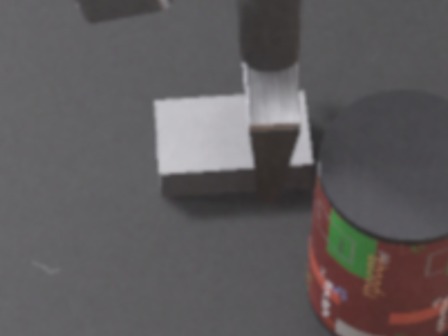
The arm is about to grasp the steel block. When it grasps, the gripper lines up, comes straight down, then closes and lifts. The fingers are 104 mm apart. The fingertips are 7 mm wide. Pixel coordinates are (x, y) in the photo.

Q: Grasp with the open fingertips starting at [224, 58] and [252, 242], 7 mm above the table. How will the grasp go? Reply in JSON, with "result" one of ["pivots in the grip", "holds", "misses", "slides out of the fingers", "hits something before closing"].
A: {"result": "holds"}
